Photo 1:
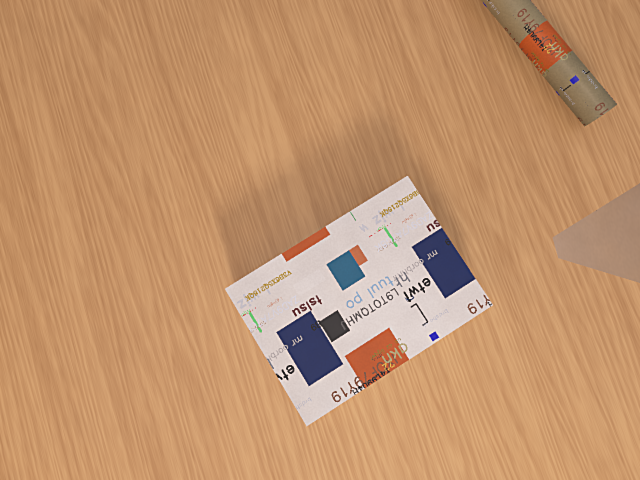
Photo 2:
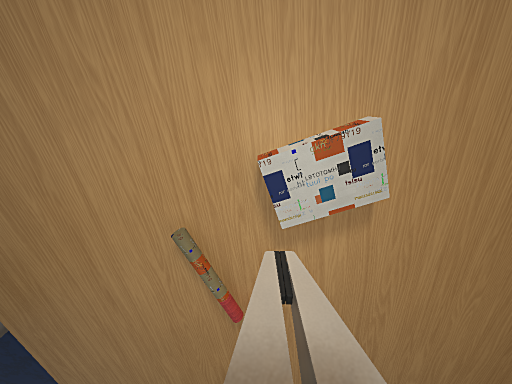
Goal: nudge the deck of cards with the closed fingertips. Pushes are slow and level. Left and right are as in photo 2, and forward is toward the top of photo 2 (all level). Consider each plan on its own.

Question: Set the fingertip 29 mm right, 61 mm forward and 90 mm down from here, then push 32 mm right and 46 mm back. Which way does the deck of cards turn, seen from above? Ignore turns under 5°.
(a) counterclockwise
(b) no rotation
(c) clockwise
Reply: c

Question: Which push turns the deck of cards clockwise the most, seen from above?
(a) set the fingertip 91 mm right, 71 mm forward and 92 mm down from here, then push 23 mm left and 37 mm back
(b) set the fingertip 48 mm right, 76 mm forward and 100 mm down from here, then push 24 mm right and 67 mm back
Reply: (b)

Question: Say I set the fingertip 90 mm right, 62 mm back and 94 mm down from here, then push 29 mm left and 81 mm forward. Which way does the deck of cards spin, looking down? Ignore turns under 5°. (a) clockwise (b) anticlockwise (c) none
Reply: b

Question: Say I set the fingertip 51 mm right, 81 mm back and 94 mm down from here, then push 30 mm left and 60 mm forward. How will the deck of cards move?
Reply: It slides, and turns clockwise by about 20° (seen from above).

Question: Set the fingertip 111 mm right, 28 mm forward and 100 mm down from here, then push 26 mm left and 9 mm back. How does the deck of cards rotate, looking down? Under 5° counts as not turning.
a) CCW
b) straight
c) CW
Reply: b

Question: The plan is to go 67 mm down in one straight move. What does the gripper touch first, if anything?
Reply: Nothing

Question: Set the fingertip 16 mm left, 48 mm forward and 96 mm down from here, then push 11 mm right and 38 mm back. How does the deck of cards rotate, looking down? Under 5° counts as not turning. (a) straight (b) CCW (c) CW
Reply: b

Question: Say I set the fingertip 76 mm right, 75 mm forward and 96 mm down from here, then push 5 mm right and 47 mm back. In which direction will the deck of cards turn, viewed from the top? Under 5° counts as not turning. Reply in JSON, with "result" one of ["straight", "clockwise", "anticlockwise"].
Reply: {"result": "clockwise"}

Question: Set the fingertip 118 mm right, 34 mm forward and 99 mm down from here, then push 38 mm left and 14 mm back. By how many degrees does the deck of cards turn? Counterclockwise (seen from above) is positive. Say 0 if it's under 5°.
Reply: 0

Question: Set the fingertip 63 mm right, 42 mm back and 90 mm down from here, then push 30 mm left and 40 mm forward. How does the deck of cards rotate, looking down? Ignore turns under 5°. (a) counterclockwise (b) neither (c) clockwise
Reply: c

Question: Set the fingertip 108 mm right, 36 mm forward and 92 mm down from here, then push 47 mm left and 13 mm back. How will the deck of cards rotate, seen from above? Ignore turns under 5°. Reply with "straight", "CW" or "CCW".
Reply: CCW

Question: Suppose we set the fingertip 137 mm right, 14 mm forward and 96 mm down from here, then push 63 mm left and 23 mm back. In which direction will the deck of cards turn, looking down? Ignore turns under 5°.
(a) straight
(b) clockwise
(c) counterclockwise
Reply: b

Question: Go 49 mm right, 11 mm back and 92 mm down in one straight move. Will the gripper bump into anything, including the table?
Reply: Yes.

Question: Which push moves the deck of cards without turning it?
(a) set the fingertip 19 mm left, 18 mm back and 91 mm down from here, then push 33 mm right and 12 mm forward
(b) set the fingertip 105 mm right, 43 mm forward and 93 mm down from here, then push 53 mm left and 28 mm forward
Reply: (a)
